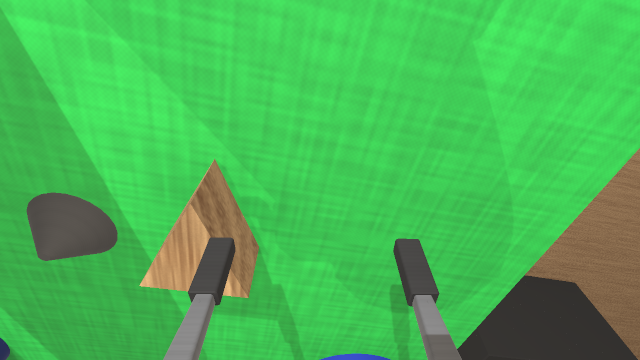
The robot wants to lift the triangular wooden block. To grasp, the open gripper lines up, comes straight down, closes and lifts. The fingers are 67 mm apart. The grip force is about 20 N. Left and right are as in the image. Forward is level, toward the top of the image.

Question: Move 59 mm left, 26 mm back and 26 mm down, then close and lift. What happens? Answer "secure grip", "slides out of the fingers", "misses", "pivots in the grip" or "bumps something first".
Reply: secure grip

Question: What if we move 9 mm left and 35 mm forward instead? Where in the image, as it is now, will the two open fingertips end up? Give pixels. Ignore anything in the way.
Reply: [193, 173] and [381, 175]

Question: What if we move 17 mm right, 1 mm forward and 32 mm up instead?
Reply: [264, 313] and [465, 313]

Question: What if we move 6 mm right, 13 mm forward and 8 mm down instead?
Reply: [247, 207] and [407, 208]

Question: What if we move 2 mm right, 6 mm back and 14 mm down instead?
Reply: [248, 231] and [391, 232]

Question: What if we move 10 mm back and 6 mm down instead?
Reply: [241, 249] and [388, 250]

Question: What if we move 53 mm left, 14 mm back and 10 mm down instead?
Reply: [131, 249] and [273, 250]

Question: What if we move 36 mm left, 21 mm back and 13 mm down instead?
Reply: [174, 256] and [310, 256]
